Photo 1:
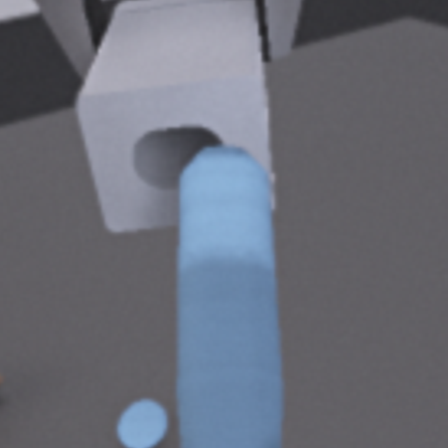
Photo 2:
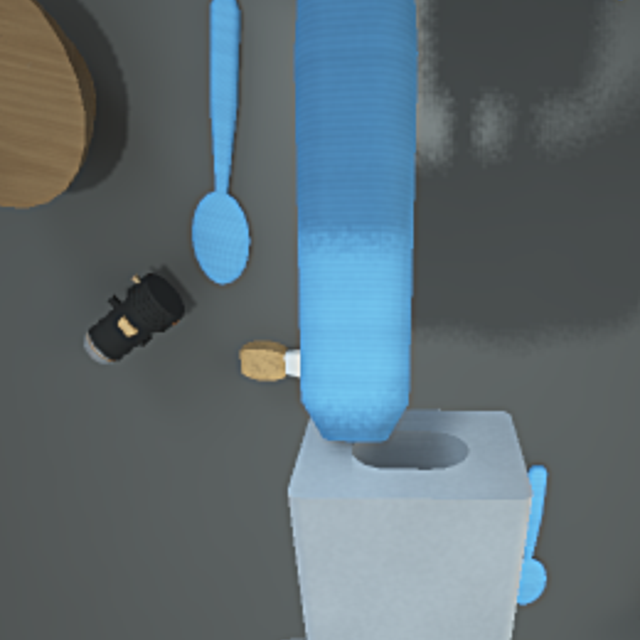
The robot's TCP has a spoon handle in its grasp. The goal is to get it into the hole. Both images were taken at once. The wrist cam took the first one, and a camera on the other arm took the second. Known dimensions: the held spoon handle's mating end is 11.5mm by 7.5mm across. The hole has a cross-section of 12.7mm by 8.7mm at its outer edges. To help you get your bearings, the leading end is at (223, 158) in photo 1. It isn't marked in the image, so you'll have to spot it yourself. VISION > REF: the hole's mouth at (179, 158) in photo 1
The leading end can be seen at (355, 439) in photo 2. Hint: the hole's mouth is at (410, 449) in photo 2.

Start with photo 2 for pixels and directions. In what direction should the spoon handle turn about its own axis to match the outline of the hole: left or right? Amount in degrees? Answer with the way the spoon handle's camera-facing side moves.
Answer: right, 7.7°

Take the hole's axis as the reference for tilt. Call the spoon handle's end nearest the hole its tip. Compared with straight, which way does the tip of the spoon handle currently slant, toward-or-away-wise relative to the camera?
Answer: Toward the camera

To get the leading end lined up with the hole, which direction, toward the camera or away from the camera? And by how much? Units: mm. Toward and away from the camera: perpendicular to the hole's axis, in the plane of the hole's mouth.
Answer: toward, 0.7 mm

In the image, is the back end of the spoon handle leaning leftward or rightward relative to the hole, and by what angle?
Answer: Rightward, 1.9°

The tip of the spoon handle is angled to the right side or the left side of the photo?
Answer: It is angled to the left side.
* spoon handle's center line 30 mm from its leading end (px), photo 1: (229, 353)
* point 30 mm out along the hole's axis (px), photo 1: (162, 280)
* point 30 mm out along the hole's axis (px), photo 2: (413, 113)
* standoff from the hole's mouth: 1.0 mm
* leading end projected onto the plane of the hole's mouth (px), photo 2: (355, 447)
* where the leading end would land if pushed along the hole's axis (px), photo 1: (224, 155)
